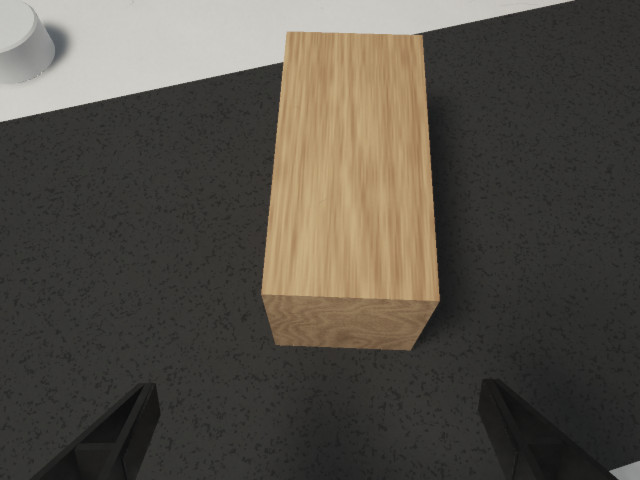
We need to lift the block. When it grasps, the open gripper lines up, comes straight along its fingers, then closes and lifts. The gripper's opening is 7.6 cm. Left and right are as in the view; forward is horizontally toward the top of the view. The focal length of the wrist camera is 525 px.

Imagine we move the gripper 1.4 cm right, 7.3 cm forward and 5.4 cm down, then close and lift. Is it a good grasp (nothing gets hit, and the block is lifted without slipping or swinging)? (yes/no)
yes

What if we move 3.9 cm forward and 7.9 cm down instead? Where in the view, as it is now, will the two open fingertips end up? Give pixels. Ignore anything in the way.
[225, 334] and [413, 332]

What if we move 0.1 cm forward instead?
[158, 394] and [479, 390]

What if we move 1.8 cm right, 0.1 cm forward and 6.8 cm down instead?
[262, 428] and [476, 425]
